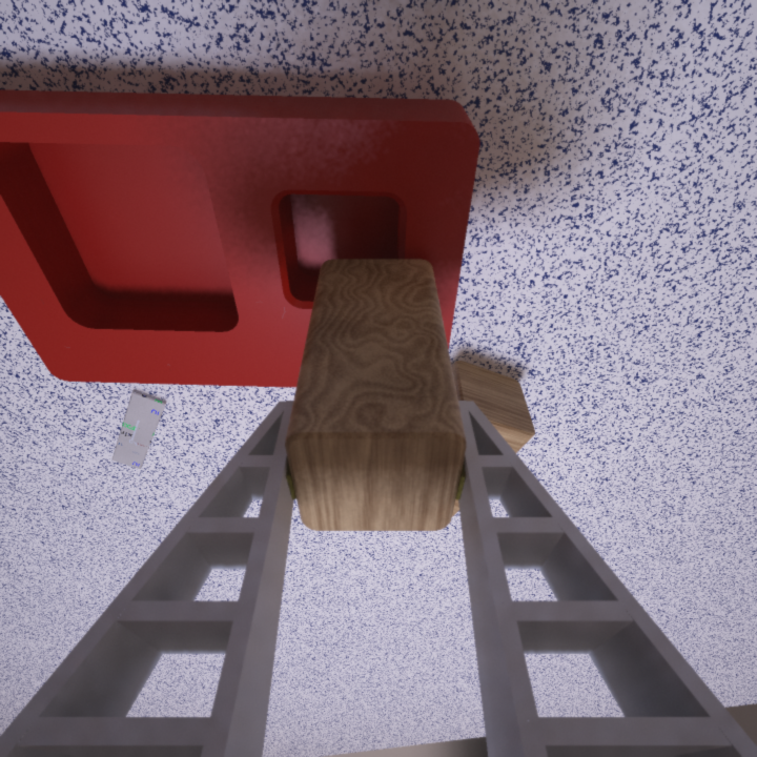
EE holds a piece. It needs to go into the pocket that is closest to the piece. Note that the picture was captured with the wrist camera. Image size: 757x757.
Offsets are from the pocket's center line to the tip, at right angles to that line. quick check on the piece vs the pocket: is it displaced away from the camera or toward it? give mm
away from the camera, 16.3 mm
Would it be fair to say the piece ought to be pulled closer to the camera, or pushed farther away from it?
pulled
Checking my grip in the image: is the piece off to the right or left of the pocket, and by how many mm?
Right, 13.9 mm
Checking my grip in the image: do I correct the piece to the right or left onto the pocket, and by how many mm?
Left, 13.9 mm
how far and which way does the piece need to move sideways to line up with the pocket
13.9 mm left
